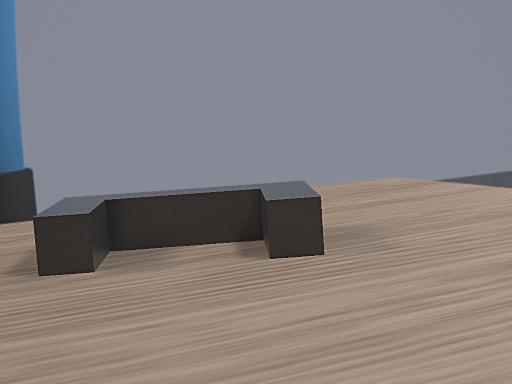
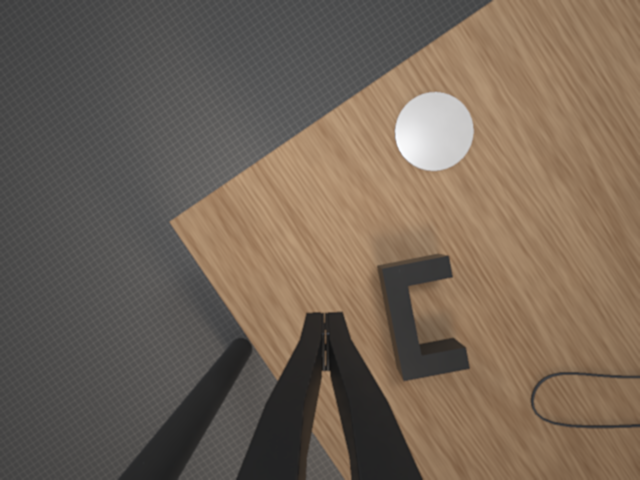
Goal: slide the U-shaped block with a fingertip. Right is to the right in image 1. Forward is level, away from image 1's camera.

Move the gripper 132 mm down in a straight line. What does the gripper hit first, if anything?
Nothing
